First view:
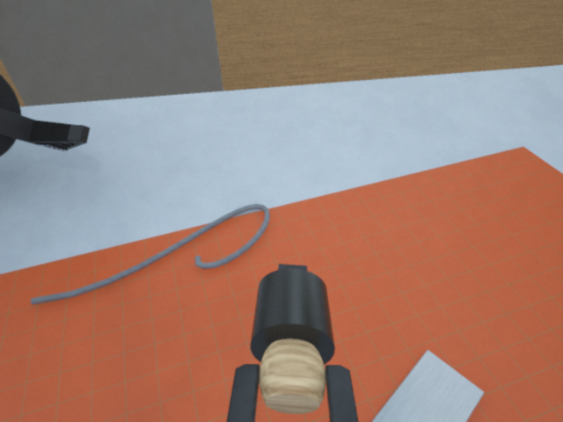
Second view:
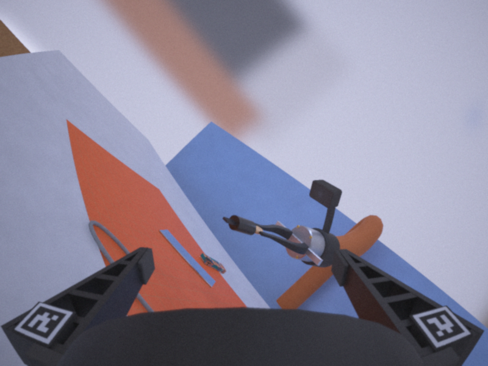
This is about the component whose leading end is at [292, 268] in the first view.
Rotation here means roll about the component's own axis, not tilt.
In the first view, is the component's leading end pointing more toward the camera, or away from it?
Away
